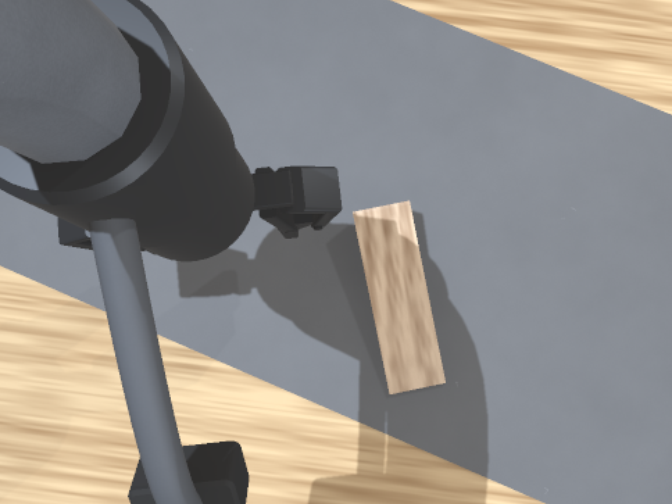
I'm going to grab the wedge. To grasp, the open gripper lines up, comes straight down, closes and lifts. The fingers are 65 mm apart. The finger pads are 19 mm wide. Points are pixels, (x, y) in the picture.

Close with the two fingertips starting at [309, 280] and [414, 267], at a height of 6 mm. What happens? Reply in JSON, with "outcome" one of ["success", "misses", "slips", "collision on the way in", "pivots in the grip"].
{"outcome": "collision on the way in"}
